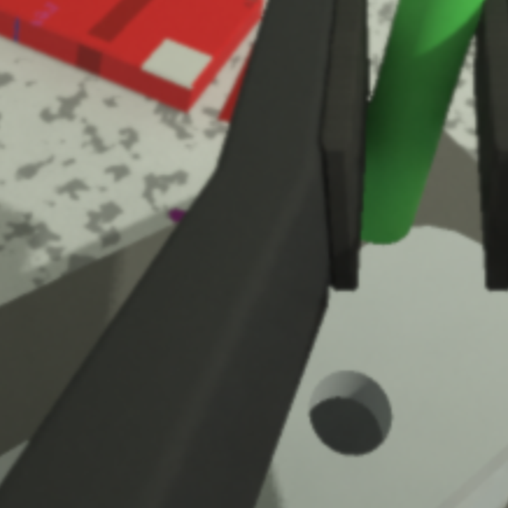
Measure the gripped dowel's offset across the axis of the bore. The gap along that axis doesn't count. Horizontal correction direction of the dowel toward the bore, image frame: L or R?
R

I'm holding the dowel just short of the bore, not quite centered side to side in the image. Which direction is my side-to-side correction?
Rightward.

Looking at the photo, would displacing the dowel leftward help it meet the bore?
No

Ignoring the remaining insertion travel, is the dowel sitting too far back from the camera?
Yes.

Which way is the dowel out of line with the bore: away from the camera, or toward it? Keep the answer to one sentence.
It is out of line away from the camera.
